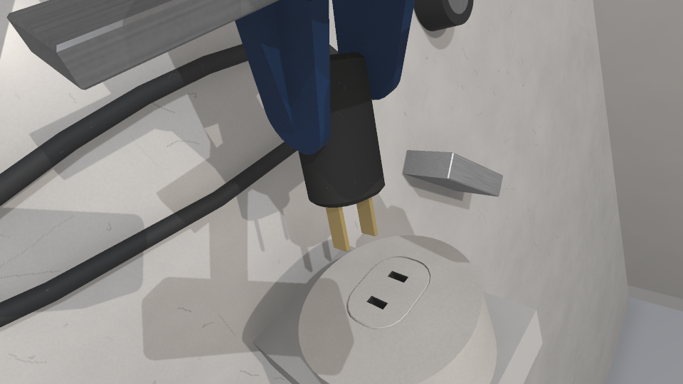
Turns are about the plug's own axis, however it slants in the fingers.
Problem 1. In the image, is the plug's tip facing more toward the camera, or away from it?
away
